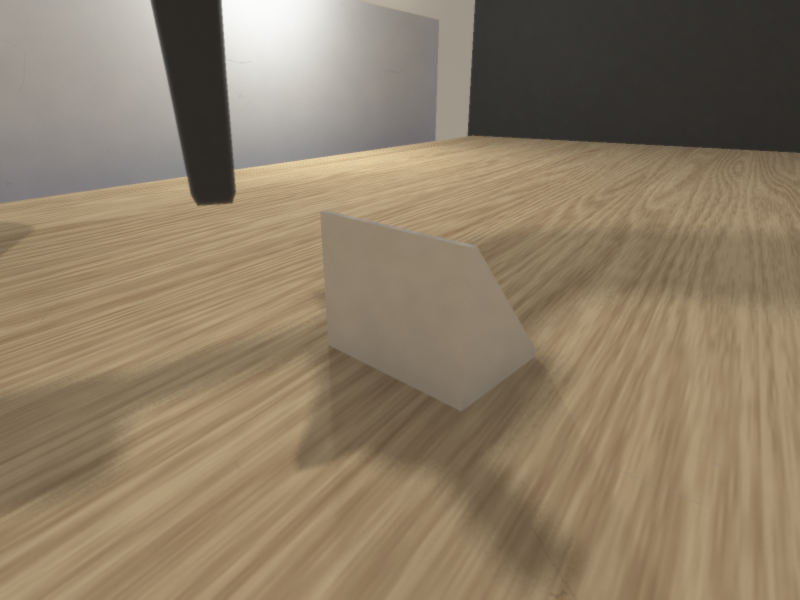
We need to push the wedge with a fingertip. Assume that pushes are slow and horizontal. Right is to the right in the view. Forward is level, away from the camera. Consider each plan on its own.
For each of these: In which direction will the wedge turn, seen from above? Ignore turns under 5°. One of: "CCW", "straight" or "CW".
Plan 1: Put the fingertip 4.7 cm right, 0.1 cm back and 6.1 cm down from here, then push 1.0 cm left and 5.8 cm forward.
CCW
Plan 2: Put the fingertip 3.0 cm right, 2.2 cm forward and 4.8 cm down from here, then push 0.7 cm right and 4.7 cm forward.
CCW
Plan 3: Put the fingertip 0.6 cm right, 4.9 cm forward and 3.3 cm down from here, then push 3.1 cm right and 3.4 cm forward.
CW
